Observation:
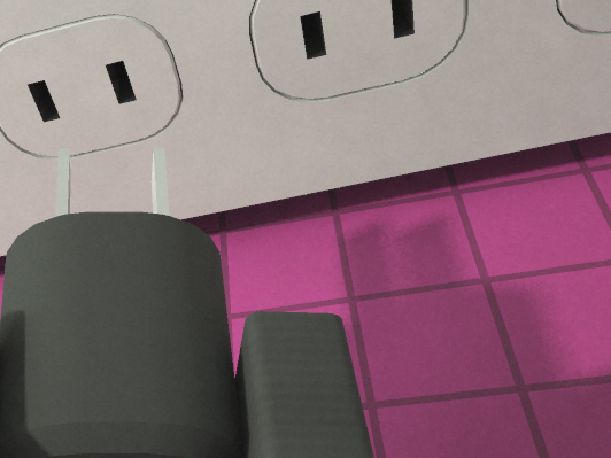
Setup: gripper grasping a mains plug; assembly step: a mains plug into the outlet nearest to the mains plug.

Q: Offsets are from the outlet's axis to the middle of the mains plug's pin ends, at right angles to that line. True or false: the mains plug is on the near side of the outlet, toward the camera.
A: True
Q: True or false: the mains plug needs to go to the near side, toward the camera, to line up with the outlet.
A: False
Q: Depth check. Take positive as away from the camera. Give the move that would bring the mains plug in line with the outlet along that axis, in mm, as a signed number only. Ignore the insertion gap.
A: +3.7
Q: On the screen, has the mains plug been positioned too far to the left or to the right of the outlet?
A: It has been positioned too far to the right.
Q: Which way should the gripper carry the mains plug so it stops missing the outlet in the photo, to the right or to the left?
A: It should carry it to the left.
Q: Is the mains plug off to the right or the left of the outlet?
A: It's off to the right.
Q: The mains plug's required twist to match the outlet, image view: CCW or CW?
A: CCW
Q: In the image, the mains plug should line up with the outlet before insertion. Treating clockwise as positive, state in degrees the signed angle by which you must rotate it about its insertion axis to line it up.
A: -17°
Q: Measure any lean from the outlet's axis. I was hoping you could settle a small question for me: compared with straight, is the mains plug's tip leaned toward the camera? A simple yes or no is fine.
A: Yes
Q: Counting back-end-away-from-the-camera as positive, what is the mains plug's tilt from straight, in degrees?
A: 4 degrees
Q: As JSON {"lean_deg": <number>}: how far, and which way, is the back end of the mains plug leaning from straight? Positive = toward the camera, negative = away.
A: {"lean_deg": -4}
